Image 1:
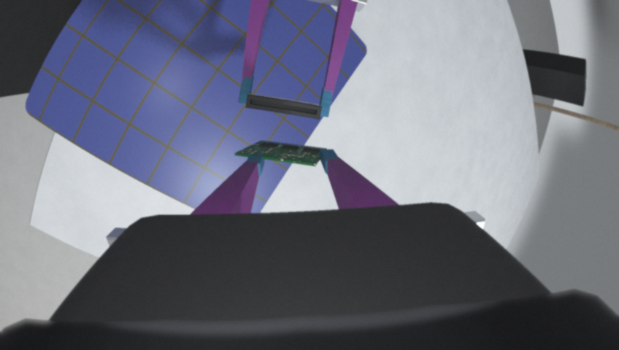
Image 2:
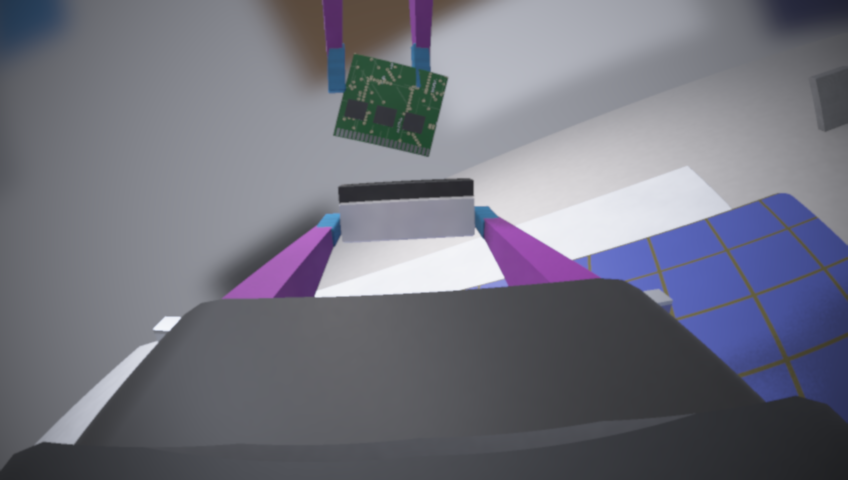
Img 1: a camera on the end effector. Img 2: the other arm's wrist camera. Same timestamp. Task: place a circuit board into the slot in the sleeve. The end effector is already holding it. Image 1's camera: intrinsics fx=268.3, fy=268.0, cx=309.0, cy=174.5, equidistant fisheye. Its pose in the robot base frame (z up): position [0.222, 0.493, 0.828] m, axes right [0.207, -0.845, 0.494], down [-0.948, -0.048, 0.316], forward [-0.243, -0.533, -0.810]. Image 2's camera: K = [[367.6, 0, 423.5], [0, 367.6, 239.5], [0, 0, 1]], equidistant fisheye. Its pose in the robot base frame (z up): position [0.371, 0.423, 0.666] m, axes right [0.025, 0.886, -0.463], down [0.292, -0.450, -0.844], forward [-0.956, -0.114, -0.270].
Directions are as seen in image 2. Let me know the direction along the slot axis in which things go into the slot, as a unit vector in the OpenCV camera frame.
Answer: [0.04, 0.97, 0.23]
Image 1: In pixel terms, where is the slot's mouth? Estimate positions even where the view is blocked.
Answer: (283,106)
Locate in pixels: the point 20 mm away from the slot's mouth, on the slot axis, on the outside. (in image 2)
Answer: (403,133)
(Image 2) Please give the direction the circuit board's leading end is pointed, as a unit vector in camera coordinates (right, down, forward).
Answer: [-0.23, 0.95, 0.19]
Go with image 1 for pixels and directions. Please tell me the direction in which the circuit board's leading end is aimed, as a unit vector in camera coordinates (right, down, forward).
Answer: [0.21, -0.29, 0.93]
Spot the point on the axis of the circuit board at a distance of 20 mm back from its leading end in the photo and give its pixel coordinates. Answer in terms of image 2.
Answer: (390,105)
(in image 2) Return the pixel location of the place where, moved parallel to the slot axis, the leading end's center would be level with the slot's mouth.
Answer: (382,178)
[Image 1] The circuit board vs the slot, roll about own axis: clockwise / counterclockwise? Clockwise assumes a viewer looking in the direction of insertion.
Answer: counterclockwise
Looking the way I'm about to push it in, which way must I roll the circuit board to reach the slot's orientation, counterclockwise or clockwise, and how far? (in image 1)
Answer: Clockwise, 6°.
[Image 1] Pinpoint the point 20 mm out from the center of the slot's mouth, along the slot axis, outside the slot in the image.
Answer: (283,109)
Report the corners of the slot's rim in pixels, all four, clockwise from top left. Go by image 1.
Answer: (250,99), (317,110), (316,114), (250,104)
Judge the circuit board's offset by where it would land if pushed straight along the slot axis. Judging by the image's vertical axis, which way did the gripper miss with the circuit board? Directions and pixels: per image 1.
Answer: Down
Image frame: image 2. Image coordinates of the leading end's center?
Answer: (381,146)
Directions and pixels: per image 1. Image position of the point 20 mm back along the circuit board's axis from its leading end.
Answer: (284,151)
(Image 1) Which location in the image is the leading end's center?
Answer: (293,145)
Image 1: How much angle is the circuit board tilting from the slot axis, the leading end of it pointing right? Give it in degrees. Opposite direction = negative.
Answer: 16
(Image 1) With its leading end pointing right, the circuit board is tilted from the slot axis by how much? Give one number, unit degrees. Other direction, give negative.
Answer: 16
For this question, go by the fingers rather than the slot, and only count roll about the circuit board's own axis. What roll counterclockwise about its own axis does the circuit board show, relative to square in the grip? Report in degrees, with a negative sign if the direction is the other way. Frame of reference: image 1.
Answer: -6
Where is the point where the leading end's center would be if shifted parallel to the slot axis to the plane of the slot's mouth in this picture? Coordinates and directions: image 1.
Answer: (292,140)
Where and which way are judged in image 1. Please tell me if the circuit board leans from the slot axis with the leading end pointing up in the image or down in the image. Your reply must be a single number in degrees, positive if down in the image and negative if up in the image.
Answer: 1
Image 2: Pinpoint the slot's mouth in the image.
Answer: (405,181)
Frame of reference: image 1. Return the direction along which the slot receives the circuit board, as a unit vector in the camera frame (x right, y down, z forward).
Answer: [-0.07, -0.32, 0.94]
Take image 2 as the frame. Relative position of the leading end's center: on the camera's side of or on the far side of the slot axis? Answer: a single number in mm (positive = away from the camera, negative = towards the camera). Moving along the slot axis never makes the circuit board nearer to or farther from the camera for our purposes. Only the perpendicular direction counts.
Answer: 24
